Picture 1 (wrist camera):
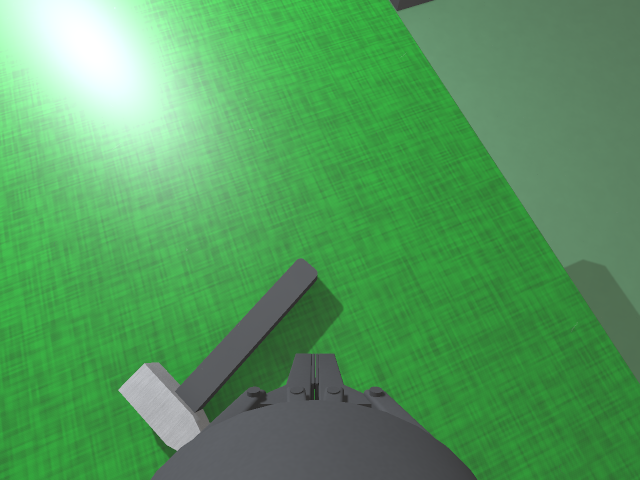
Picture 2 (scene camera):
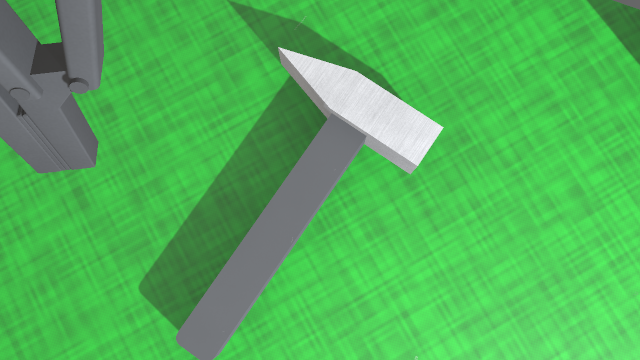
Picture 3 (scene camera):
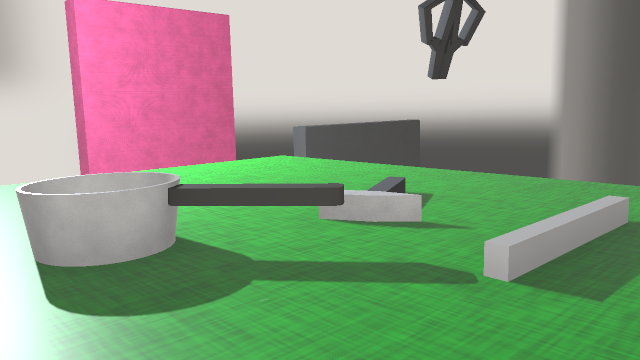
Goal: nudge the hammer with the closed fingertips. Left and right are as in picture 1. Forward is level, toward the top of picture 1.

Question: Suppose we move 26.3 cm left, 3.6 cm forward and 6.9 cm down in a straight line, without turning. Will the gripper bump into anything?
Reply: No.
